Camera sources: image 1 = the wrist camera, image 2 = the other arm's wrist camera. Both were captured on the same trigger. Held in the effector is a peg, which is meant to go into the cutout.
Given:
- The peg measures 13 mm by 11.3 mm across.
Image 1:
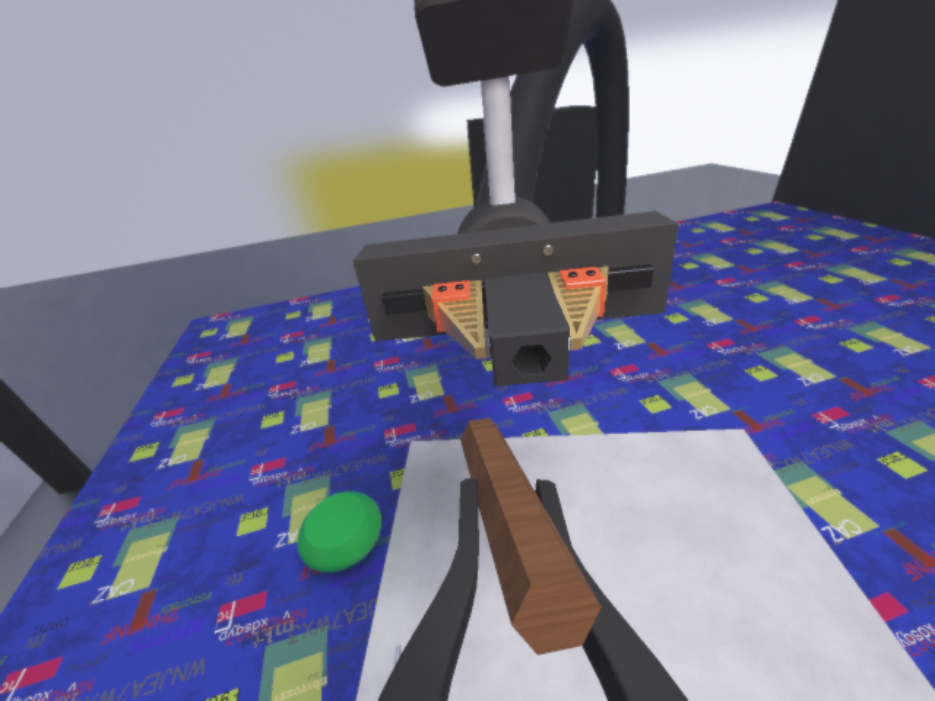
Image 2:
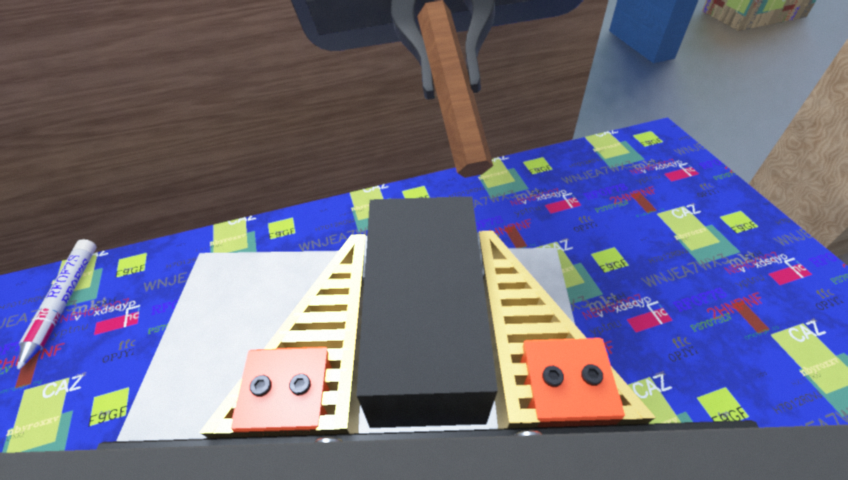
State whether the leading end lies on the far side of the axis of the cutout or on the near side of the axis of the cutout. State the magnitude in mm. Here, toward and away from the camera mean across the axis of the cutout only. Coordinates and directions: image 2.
far side, 8.6 mm

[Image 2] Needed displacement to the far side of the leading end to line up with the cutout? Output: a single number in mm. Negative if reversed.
-8.6

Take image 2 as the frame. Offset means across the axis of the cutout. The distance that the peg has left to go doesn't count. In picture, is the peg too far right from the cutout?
Yes

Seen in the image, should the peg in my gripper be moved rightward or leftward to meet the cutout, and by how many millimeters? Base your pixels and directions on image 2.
Leftward, 18.9 mm

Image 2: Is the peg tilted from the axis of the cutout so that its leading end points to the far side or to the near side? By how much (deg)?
far side, 23°

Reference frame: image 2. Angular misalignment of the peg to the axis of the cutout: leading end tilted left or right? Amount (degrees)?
right, 8°

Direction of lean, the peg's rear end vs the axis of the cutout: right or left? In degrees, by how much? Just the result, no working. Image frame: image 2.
left, 8°
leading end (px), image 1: (481, 436)
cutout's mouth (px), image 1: (531, 360)
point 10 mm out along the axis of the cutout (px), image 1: (535, 376)
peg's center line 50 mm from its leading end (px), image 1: (523, 537)
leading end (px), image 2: (475, 169)
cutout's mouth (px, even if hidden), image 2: (420, 222)
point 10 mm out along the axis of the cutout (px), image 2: (419, 197)
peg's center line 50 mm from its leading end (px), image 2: (443, 50)
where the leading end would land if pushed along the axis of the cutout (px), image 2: (484, 235)
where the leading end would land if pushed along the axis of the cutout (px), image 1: (479, 380)

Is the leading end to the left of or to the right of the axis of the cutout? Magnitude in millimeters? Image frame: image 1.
left, 19.8 mm
